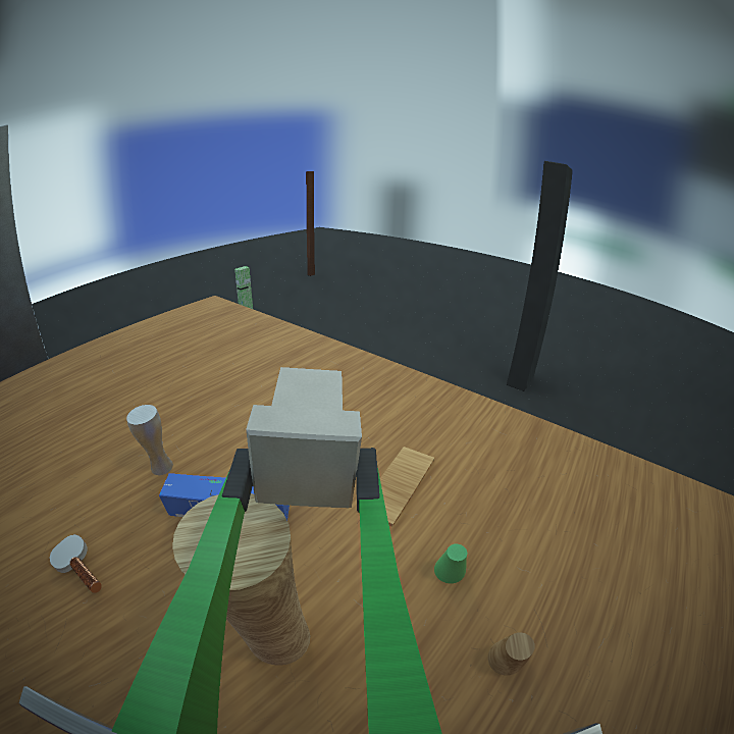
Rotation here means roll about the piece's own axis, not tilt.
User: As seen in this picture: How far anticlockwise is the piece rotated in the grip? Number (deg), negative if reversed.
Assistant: -7
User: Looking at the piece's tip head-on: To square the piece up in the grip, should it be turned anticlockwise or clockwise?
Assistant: clockwise
